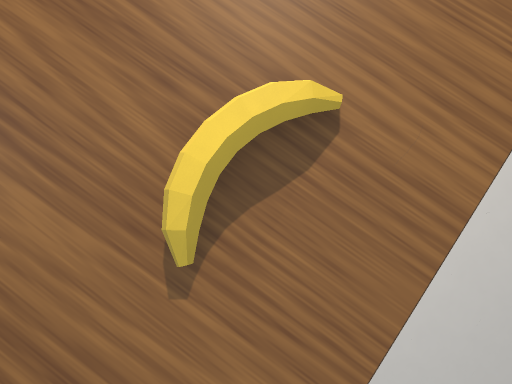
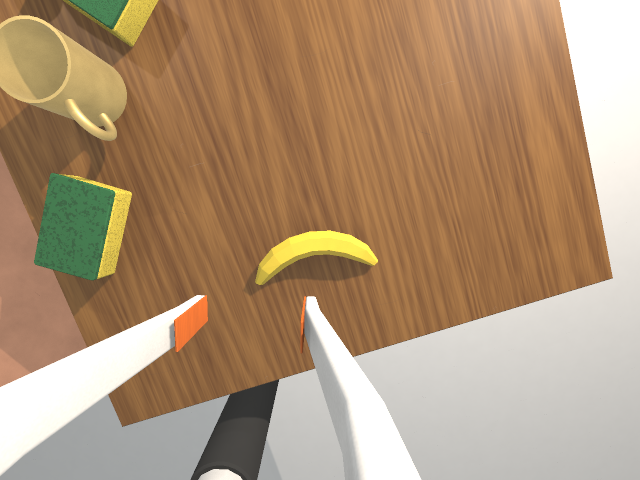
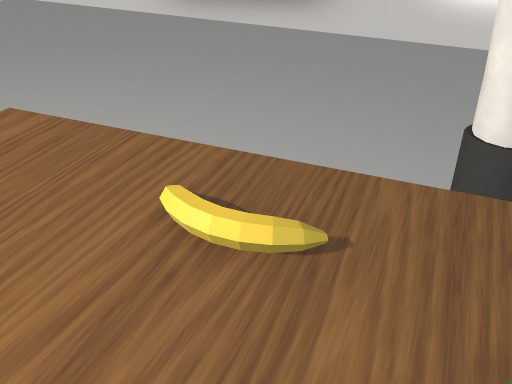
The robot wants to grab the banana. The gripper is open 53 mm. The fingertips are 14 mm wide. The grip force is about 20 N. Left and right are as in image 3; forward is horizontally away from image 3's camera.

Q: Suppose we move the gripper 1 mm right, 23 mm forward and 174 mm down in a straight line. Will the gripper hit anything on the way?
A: No
